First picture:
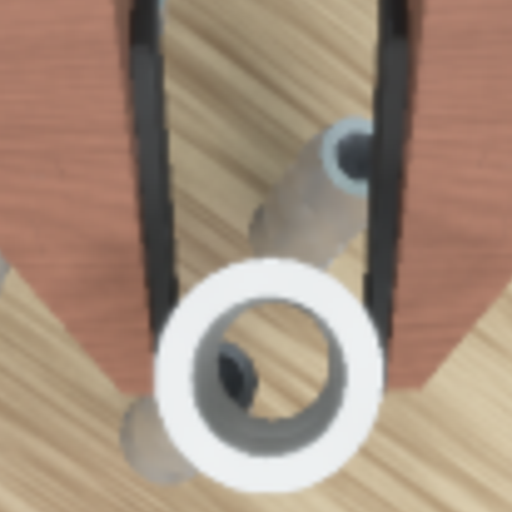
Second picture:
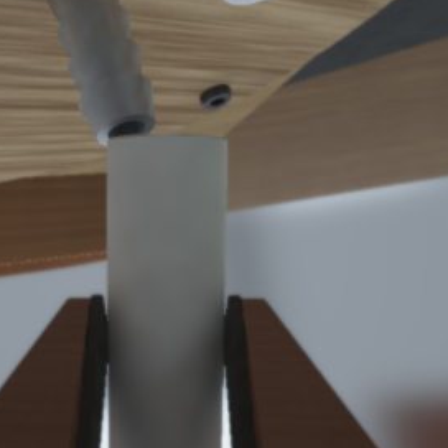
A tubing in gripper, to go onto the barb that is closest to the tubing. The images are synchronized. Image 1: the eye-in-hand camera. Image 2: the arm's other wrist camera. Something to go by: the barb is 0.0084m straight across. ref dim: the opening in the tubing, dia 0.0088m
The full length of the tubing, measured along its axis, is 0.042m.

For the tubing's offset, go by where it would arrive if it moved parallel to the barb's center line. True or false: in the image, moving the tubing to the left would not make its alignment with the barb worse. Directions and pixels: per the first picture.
True
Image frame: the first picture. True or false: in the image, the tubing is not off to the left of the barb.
True
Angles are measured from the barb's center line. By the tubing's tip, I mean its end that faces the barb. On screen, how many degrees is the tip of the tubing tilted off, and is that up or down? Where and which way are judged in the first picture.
19°, up
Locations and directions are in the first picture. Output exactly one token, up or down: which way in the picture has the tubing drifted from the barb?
up
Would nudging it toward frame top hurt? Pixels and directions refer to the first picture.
Yes
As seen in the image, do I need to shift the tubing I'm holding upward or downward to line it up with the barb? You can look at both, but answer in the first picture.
downward
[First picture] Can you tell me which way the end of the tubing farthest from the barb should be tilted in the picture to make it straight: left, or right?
Right
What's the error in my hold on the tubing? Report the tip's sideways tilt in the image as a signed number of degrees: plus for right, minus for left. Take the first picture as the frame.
16°
